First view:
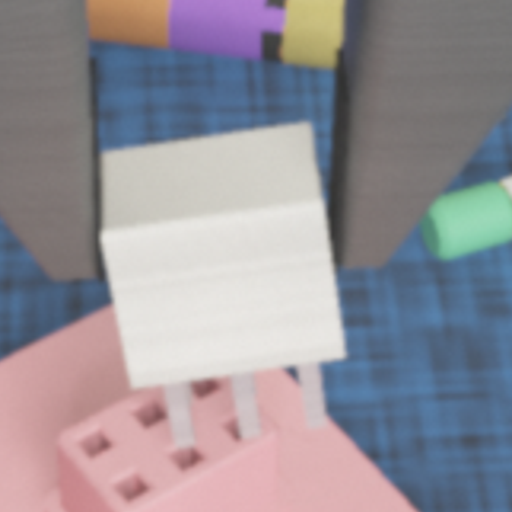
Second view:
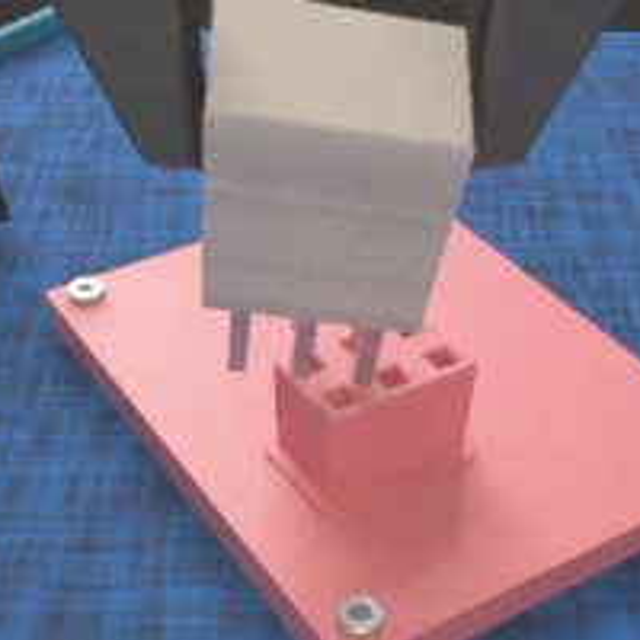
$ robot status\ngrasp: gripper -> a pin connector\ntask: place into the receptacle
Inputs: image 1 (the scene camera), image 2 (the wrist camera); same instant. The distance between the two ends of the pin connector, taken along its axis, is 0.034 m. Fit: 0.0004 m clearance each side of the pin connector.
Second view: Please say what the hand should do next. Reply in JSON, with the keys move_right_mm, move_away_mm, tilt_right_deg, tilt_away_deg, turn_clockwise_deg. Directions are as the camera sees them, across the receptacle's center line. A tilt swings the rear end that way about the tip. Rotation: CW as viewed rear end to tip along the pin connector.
{"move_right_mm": 9.9, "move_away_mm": 1.1, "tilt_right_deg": -8, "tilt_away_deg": 12, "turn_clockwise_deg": -32}
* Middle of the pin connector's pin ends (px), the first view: (249, 410)
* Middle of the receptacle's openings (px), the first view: (168, 432)
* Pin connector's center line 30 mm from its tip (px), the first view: (213, 207)
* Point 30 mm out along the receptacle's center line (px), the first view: (166, 263)
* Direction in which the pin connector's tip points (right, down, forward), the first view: [0.13, 0.84, 0.52]
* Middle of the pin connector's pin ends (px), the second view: (300, 346)
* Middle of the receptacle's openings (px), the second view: (375, 360)
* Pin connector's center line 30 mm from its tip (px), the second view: (336, 112)
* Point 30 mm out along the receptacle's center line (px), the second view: (390, 97)
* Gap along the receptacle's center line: 3 mm
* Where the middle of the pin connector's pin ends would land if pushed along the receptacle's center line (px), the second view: (300, 364)
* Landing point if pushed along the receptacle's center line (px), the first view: (248, 423)

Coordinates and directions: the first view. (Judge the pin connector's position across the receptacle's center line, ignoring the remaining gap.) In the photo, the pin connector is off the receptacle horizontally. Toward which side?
The right side

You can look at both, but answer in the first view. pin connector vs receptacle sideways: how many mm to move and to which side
10 mm, left

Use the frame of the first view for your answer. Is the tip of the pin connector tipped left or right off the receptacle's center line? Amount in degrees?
Right, 9°
